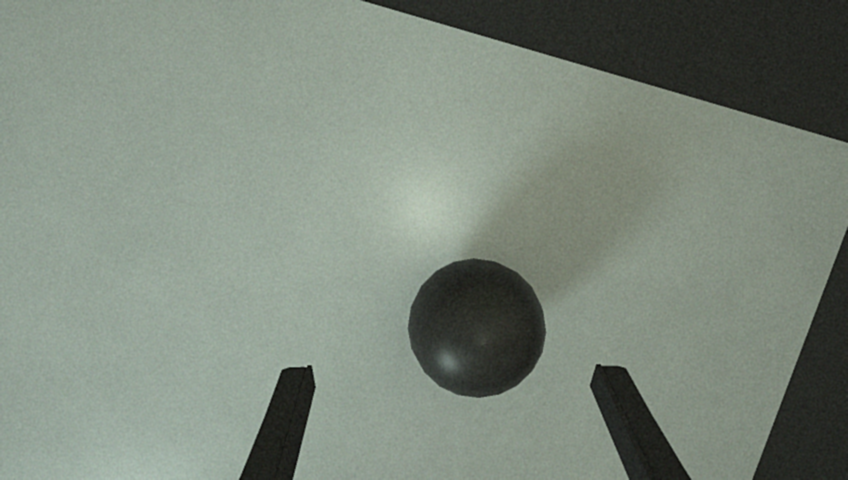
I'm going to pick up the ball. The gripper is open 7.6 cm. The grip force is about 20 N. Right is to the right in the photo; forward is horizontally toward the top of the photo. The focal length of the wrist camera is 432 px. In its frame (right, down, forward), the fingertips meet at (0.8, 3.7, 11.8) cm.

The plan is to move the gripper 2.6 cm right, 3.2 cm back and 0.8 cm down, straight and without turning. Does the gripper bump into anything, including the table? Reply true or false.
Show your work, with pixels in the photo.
Path of the gripper's tip: (453, 375) to (536, 466)
Height above the table: 5.8 cm to 5.0 cm
Nothing is in the way.
Answer: false
